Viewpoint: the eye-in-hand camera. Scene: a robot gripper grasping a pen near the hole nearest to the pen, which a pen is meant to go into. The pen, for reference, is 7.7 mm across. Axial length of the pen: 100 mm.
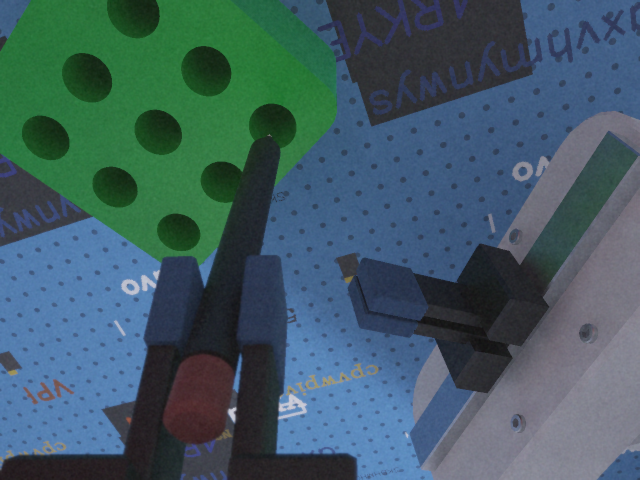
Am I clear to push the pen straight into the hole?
Yes. It's lined up and straight, so slide it straight in.
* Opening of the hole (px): [272, 126]
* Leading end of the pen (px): [269, 136]
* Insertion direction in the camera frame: [0.02, -0.51, 0.86]
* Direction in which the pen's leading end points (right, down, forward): [0.02, -0.51, 0.86]
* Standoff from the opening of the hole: 8.0 mm
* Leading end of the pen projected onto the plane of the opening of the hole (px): [272, 125]
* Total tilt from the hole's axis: 0 degrees
